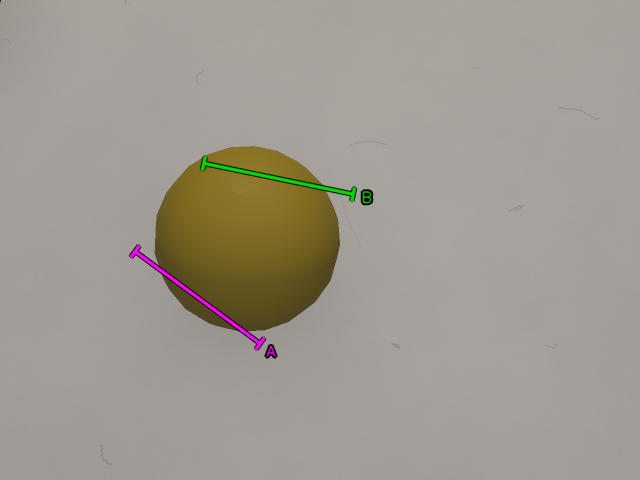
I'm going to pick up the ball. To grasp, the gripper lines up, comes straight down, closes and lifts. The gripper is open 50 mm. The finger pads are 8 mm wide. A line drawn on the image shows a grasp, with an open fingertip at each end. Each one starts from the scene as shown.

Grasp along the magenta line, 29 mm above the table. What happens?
A finger catches its edge, and pushes it aside.

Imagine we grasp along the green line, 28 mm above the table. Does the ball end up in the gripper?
No.
